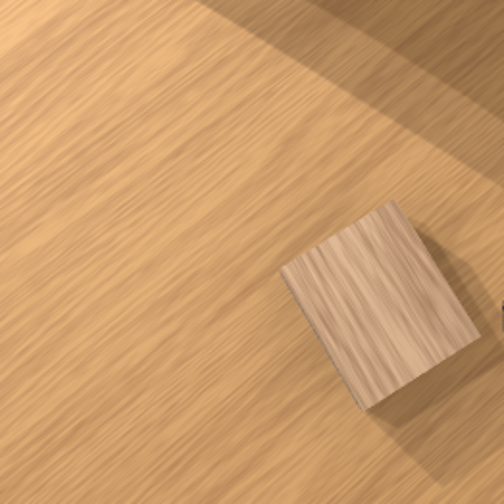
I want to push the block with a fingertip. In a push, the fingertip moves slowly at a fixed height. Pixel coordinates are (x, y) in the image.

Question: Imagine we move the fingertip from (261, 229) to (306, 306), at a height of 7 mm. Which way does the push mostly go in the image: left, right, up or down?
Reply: down

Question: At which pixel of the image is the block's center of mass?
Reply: (375, 303)

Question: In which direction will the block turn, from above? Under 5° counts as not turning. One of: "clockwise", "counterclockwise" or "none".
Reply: counterclockwise
